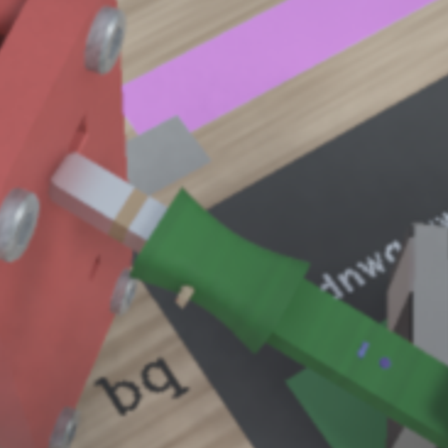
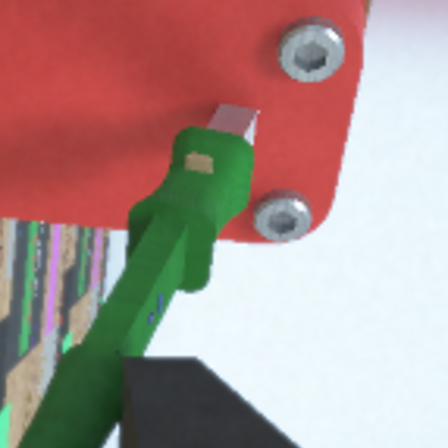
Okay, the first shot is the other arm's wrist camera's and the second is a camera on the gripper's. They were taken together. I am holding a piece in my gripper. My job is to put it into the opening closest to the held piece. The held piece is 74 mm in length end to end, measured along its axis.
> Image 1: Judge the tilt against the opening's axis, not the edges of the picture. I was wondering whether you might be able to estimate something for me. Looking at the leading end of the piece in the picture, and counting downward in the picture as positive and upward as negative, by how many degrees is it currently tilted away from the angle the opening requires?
-13°

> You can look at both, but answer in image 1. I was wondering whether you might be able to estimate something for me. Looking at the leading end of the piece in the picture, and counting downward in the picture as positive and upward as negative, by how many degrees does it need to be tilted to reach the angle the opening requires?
+13°

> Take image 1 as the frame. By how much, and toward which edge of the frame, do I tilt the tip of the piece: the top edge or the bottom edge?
13° toward the bottom edge

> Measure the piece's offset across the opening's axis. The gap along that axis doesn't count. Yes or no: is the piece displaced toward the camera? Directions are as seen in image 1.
Yes

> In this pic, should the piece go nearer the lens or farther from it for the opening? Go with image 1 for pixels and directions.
Farther

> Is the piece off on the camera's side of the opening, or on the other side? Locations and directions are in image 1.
the camera's side

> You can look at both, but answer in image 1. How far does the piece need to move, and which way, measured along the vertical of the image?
3.8 mm toward the top

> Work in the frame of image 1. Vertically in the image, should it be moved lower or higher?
Higher

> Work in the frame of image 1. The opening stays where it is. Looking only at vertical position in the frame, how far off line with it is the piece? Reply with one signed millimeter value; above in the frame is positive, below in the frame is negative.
-3.8 mm

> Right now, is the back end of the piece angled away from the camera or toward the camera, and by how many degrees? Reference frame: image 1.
Away from the camera, 6 degrees
